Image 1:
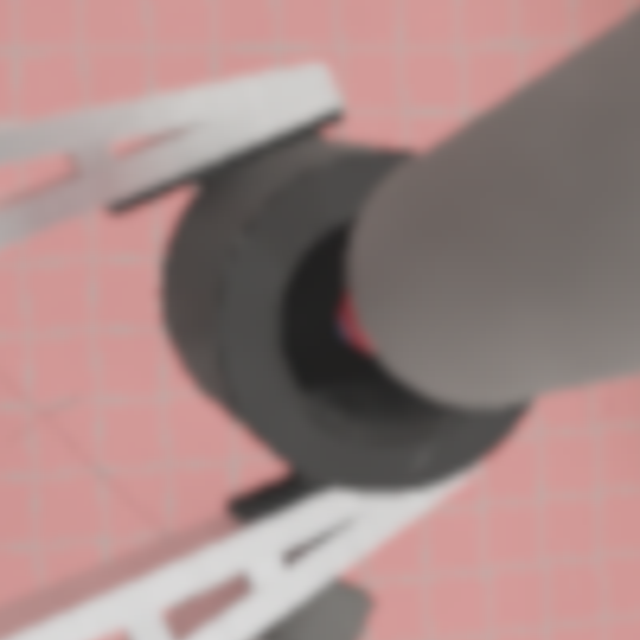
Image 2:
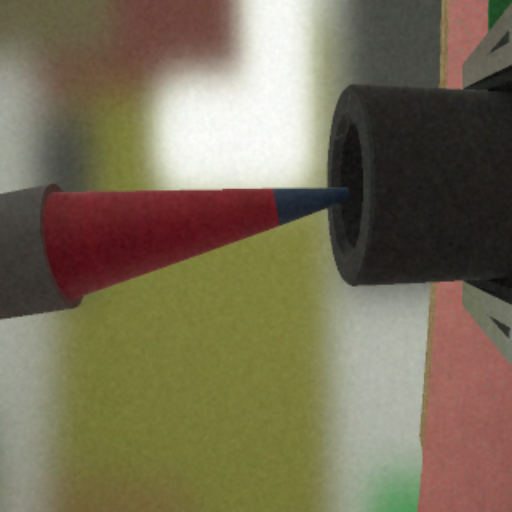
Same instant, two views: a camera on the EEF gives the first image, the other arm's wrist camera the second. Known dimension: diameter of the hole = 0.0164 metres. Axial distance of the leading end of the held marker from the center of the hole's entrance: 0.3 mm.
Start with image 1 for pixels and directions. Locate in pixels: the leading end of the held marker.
(348, 327)
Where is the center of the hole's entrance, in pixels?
(389, 324)
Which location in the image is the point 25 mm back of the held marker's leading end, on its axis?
(432, 292)
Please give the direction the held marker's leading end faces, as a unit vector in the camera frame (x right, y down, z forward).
[-0.20, 0.22, 0.95]
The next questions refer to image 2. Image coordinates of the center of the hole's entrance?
(345, 185)
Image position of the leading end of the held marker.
(348, 193)
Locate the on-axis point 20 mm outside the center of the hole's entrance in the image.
(188, 184)
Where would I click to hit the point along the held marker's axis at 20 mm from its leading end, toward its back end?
(188, 223)
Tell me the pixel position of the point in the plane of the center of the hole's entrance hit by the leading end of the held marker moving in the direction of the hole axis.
(350, 193)
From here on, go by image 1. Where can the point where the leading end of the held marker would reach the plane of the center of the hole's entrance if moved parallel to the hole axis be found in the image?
(347, 327)
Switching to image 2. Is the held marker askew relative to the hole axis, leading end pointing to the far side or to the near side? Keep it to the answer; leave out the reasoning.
Near side
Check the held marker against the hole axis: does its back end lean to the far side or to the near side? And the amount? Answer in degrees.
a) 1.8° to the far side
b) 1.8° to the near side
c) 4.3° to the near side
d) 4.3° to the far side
d
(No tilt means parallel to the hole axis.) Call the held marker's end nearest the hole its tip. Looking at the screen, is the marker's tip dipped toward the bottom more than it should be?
No
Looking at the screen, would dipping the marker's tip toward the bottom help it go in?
Yes
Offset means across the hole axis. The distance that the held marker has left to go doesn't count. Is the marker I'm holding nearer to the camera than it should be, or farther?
It's nearer than it should be.
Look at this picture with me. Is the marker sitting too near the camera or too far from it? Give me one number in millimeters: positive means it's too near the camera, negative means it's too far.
+3.0 mm
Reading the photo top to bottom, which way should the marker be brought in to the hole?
Toward the top
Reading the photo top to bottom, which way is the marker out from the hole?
Toward the bottom
